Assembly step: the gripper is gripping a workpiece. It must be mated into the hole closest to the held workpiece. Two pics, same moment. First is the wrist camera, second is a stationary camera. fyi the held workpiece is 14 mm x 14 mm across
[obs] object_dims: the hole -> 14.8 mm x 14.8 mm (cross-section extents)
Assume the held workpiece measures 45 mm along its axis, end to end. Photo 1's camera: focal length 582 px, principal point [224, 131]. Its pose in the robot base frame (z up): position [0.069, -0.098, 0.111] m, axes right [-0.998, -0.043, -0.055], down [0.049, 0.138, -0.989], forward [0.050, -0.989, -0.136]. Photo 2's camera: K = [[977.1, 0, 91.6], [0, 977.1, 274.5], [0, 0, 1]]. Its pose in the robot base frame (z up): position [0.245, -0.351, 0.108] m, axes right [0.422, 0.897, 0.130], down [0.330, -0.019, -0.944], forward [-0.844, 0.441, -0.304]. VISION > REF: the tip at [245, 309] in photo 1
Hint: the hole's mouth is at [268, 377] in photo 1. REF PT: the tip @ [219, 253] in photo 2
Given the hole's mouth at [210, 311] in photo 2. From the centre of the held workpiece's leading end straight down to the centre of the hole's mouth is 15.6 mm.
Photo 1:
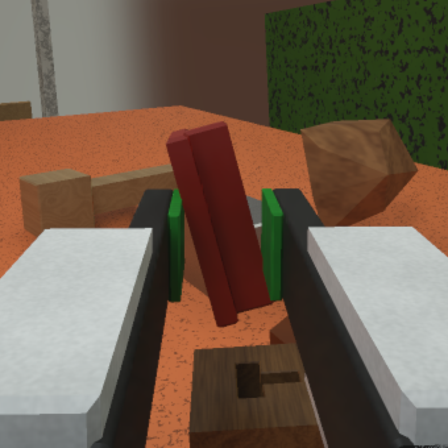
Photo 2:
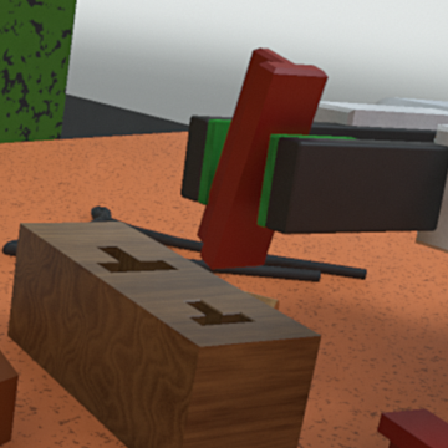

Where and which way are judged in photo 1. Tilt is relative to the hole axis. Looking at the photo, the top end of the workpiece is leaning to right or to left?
left

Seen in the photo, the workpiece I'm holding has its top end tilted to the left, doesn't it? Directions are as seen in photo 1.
Yes

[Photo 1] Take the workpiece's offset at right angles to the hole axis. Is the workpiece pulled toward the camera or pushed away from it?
pushed

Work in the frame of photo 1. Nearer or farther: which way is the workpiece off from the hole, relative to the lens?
Farther

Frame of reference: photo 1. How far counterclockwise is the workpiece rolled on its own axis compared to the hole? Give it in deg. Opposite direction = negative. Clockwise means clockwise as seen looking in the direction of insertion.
+1

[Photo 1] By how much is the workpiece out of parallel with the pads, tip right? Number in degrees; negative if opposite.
+15

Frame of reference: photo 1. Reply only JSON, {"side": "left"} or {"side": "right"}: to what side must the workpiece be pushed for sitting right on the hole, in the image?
{"side": "right"}
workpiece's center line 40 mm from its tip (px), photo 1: [202, 149]
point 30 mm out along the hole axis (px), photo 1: [262, 255]
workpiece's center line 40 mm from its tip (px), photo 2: [274, 82]
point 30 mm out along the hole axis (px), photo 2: [232, 185]
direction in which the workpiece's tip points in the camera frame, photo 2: [-0.22, 0.86, 0.47]
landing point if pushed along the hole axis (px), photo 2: [207, 319]
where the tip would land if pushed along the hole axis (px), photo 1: [249, 370]

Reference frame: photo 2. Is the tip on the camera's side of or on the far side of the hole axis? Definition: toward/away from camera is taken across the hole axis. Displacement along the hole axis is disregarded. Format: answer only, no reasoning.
camera's side

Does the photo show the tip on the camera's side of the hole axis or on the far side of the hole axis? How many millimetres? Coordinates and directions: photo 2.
camera's side, 5.7 mm
